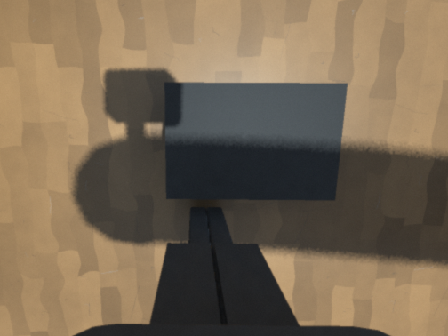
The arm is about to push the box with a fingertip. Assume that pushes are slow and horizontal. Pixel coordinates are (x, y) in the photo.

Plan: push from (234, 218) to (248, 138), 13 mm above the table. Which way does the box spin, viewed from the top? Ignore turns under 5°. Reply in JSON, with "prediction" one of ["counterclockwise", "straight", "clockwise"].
{"prediction": "straight"}
